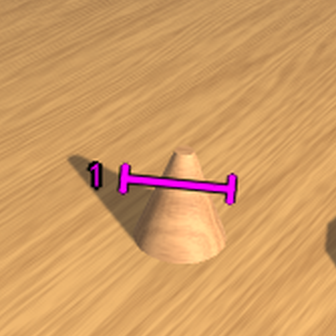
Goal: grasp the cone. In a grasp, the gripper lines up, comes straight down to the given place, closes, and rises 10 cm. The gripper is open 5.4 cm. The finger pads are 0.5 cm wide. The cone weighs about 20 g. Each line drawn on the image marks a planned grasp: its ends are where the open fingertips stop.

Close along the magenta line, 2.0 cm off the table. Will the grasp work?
No
